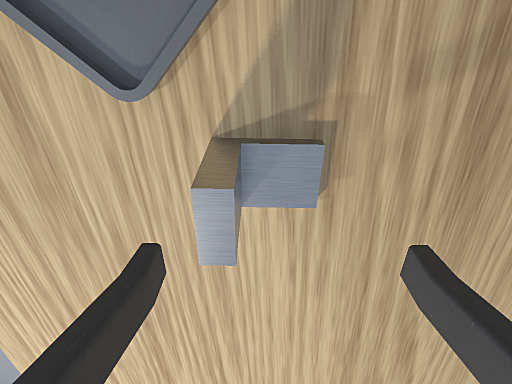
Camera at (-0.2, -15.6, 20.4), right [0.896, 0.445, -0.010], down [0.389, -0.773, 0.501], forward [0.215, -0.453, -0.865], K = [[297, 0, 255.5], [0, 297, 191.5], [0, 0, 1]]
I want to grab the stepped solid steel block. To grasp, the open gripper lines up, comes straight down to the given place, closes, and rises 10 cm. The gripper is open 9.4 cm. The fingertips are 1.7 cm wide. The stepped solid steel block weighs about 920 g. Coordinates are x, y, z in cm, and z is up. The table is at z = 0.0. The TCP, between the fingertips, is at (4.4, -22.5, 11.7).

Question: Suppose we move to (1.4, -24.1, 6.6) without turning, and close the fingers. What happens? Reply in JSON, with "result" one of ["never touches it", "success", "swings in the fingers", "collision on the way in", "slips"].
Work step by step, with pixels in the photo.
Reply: Open fingertips: (128, 196) and (301, 197)
Their height above the table: 6.6 cm
Way in: clear.
The fingers overlap it by 0.9 cm from their tips.
Width at the pads: 2.1 cm
Once gripped, the pads press on it head-on.
Weight: about 920 g
Center of mass: (240, 189), 2.0 cm horizontally from the middle of where it's gripped
The pads can hold that.
Answer: {"result": "success"}

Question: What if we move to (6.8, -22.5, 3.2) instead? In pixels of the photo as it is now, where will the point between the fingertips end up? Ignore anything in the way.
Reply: (307, 182)

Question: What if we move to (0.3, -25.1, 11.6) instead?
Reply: (162, 268)
